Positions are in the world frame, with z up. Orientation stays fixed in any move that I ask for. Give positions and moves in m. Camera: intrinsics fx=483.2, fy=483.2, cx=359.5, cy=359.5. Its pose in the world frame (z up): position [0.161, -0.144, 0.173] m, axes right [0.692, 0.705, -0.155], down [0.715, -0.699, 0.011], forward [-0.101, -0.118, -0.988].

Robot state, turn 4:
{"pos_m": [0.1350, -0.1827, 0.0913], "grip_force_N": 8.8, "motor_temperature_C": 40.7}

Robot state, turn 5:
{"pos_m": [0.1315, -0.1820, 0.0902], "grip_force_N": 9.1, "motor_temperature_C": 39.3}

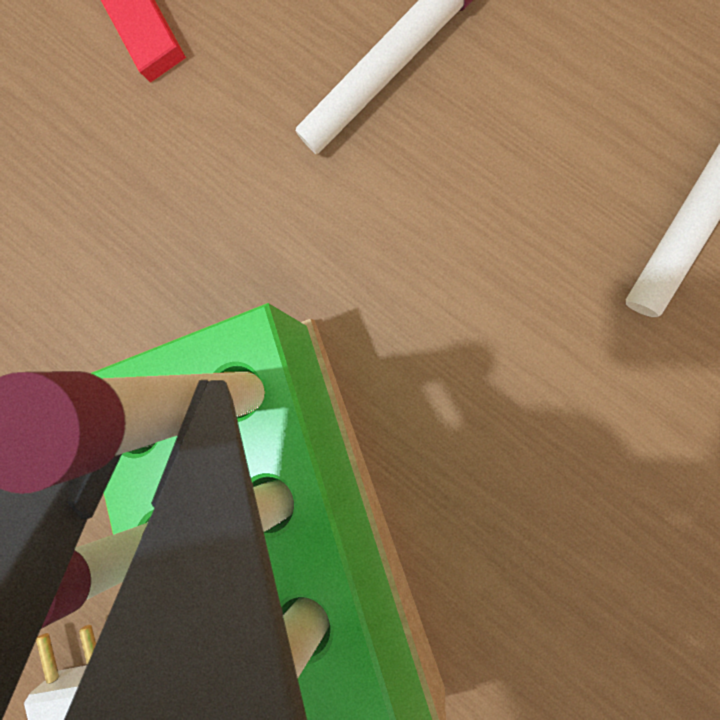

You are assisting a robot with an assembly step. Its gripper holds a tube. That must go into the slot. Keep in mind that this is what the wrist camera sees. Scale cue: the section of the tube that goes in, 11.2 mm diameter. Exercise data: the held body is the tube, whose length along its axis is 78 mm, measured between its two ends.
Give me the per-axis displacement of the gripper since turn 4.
[-0.0035, 0.0007, -0.0011]
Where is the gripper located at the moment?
[0.1315, -0.1820, 0.0902]
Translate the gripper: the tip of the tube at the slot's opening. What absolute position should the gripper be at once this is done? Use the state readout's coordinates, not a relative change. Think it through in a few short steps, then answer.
Now at [0.1315, -0.1820, 0.0902]
Move by [-0.0030, -0.0032, -0.0027]
x: 0.1315 - 0.0030 = 0.1285
y: -0.1820 - 0.0032 = -0.1852
z: 0.0902 - 0.0027 = 0.0875
Answer: [0.1285, -0.1852, 0.0875]
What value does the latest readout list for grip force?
9.1 N
